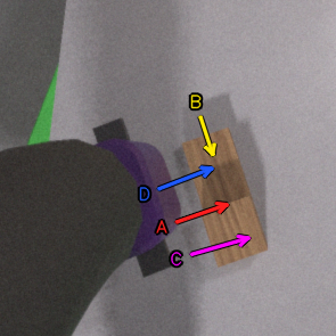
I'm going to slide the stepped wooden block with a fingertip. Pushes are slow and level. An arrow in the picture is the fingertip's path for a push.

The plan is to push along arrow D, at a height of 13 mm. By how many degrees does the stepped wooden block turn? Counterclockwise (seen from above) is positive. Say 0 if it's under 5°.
-22
